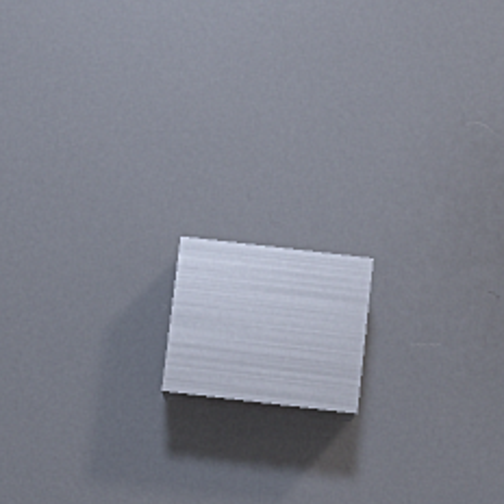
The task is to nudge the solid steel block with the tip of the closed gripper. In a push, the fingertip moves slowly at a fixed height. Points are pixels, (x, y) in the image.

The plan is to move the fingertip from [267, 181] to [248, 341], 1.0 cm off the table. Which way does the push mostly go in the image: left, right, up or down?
down

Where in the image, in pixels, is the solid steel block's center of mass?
[266, 330]

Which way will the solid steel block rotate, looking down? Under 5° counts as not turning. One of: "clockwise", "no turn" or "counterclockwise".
counterclockwise
